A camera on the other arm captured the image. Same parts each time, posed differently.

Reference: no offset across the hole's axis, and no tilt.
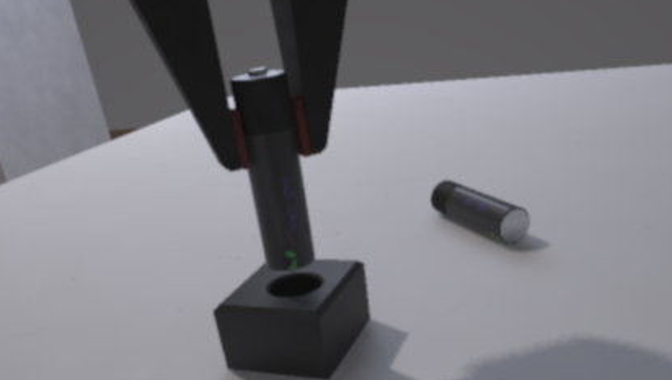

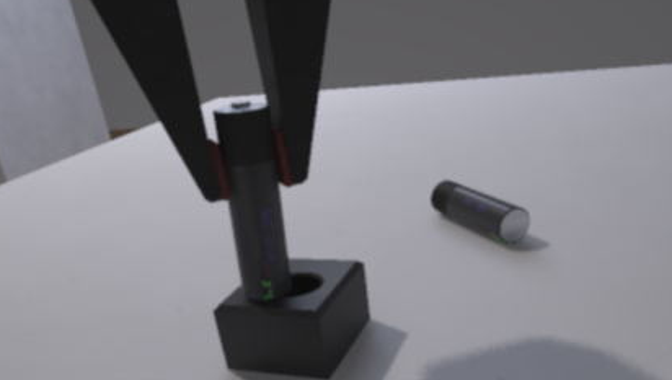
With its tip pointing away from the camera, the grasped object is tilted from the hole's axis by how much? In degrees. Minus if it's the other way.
0
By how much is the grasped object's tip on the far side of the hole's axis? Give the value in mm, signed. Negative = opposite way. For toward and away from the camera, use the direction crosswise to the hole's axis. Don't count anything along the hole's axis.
-2.3
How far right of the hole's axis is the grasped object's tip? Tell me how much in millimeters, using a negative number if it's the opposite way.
-8.1
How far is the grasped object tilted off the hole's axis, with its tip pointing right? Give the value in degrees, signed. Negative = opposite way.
-3
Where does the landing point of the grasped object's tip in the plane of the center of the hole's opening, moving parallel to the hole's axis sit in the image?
(267, 292)
